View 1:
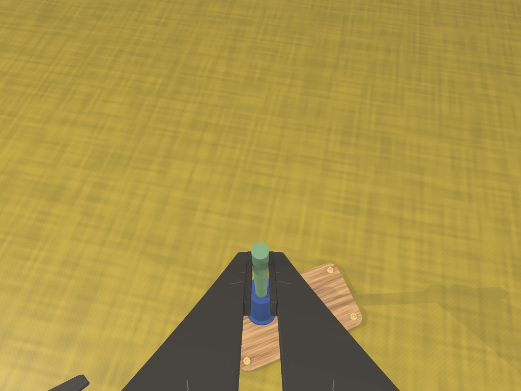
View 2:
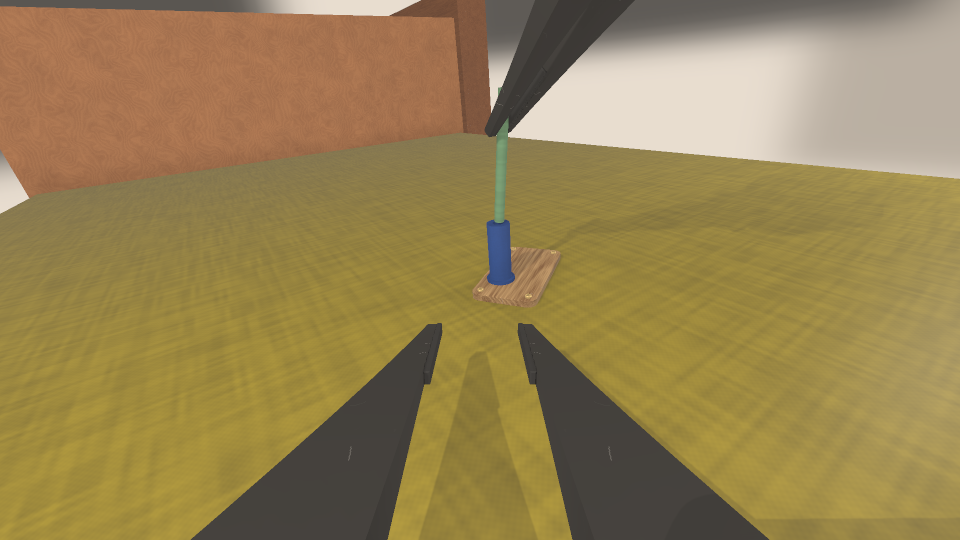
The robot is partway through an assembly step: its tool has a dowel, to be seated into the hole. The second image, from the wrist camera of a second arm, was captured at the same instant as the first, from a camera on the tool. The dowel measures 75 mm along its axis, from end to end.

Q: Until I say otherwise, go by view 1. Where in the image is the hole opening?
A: (261, 290)

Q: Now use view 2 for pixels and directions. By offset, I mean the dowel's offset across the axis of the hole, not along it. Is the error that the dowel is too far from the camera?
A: No

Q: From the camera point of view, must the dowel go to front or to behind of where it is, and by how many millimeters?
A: To behind, 1 mm

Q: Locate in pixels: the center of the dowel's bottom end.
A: (499, 220)

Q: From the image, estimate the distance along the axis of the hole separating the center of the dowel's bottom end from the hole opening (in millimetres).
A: 1

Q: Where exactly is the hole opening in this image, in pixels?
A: (498, 222)

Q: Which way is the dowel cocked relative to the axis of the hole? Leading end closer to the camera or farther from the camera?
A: Farther

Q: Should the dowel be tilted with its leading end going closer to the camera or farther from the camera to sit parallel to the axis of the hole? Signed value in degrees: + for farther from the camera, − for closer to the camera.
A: -5

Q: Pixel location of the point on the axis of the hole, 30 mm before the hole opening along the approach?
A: (495, 174)

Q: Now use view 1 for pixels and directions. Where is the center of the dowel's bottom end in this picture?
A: (261, 291)

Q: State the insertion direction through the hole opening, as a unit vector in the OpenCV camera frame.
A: [0.00, 0.51, 0.86]

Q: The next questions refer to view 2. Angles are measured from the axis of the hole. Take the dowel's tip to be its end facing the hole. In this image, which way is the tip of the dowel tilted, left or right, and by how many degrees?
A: Left, 5 degrees

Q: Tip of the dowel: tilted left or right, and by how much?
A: Left by 5°

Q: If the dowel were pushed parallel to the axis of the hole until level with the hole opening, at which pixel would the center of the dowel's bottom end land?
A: (499, 223)

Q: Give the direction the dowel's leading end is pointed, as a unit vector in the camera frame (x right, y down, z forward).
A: [-0.01, 0.86, 0.51]

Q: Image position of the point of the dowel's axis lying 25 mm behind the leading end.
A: (500, 181)

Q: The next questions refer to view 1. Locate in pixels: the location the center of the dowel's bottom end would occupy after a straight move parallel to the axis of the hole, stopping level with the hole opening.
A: (261, 292)

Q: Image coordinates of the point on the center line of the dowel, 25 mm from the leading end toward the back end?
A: (261, 281)

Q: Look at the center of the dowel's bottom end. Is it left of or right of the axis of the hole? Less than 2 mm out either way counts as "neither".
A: neither
